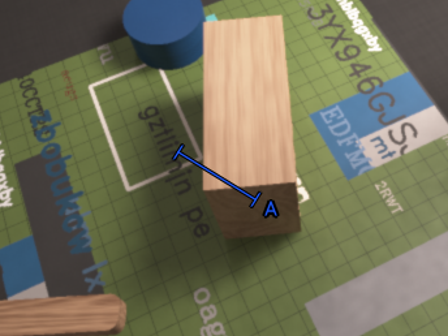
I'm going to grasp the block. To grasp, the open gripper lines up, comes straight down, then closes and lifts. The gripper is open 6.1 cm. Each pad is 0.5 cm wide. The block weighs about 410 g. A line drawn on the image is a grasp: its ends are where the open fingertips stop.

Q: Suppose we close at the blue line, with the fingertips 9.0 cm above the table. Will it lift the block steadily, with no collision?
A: No.
